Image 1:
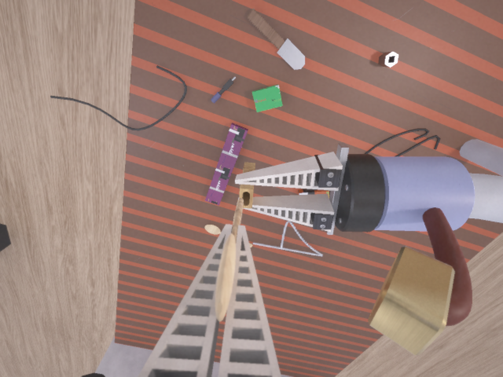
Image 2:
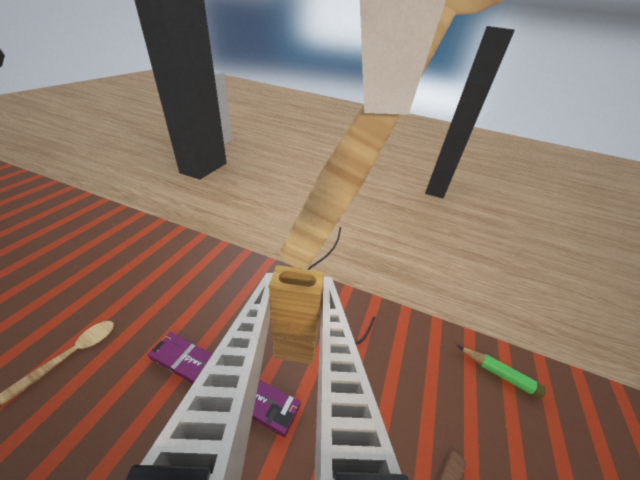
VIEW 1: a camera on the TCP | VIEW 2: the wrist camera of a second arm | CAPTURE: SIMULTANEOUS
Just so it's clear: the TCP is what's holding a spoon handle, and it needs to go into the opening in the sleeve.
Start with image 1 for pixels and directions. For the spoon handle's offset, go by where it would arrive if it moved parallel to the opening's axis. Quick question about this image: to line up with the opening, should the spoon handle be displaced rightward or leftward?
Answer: It should be displaced rightward.
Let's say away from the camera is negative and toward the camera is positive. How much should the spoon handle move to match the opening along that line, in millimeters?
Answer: +4 mm
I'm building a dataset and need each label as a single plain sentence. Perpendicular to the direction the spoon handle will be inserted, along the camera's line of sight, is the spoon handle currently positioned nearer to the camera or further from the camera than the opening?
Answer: It is positioned further from the camera.
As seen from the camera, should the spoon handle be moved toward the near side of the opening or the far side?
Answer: near
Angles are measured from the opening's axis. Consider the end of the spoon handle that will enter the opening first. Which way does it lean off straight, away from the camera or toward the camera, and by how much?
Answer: Away from the camera, 21°
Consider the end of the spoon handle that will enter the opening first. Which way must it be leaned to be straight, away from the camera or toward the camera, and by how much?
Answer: Toward the camera, 21°
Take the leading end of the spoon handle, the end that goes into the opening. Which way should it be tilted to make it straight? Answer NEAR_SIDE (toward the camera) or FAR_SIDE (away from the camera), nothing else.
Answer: NEAR_SIDE
